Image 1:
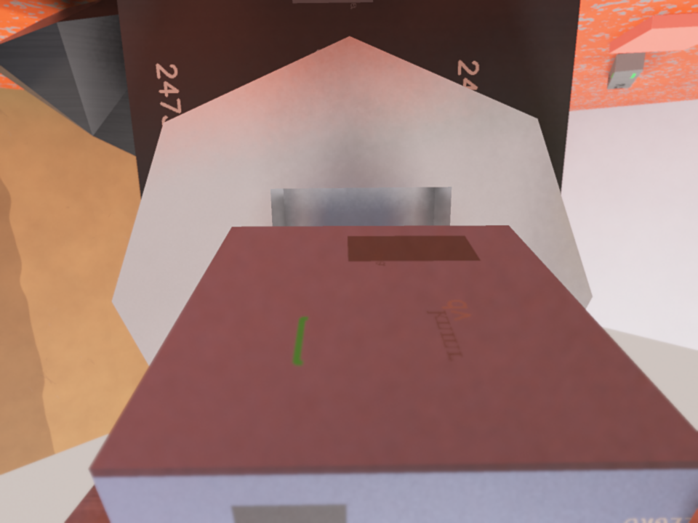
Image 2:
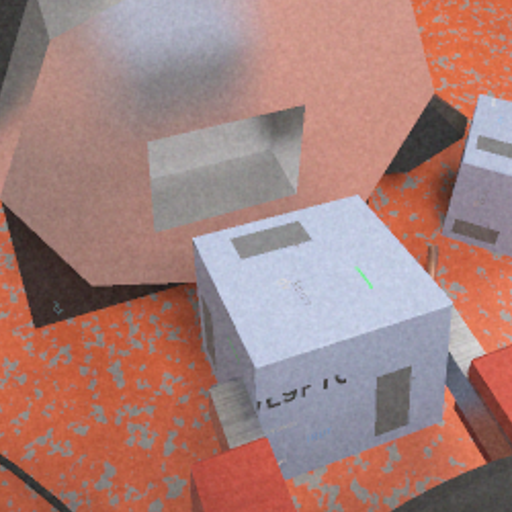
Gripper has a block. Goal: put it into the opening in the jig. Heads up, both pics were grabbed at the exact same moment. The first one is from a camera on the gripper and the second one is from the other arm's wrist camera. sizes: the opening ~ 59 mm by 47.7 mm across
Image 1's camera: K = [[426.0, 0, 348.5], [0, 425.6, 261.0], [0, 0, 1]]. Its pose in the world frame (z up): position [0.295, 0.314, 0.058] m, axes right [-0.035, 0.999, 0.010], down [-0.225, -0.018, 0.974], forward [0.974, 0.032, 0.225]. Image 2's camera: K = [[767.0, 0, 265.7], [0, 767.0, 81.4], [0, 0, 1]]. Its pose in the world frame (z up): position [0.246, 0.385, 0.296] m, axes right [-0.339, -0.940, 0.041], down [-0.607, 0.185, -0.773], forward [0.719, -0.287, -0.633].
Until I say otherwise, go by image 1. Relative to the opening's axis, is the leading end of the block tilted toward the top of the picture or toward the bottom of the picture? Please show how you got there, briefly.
Leading end at [368, 316]
30 mm back along its center line: [378, 421]
If it were straight, that would be at [376, 383]
The difference has a component of 41.7 px toward the bottom of the picture
At about 5.65 px/mm, that's 41.7 / 5.65 = 7.4 mm
Its rear end leans asin(7.4 / 30) = 14° that way, so its leading end points toward the top of the picture
Answer: Up
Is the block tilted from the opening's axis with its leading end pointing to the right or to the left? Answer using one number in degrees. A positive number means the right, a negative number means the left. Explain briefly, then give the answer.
Leading end at [368, 316]
30 mm back along its center line: [378, 421]
If it were straight, that would be at [376, 383]
The difference has a component of 3.1 px to the right
At about 6.29 px/mm, that's 3.1 / 6.29 = 0.5 mm
Its rear end leans asin(0.5 / 30) = 1° that way, so its leading end points to the left
Answer: -1
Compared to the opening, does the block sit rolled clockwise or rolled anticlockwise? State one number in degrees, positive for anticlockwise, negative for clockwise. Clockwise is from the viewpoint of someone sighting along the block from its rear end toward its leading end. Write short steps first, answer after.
Across its leading end, its midline runs from [246, 317] to [488, 315]
Matched to the opening, that would run from [246, 318] to [489, 314]
So it's rolled about 1° clockwise
Answer: -1
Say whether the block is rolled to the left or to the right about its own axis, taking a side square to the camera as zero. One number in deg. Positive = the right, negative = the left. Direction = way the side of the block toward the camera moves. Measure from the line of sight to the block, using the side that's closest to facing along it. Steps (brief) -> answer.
Across its leading end, its midline runs from [246, 317] to [488, 315]
Square to the camera, that would run from [248, 327] to [490, 304]
So it's rolled about 6° to the right
Answer: 6
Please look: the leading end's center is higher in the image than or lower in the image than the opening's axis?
Lower
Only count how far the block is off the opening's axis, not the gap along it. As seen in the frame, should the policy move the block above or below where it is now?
Above
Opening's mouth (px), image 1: [361, 259]
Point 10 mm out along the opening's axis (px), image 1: [362, 266]
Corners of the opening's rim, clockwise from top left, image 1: [270, 188], [451, 186], [445, 324], [277, 326]
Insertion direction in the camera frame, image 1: [0.00, -0.23, 0.97]
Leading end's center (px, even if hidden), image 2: [279, 271]
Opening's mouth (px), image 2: [228, 170]
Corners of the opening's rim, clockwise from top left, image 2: [147, 141], [305, 104], [296, 193], [154, 233]
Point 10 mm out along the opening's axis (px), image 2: [237, 188]
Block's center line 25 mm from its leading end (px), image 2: [311, 321]
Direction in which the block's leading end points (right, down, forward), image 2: [-0.36, -0.39, 0.85]
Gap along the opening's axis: 49.8 mm
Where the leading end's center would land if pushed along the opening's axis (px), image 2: [228, 166]
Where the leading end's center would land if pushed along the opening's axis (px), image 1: [361, 264]
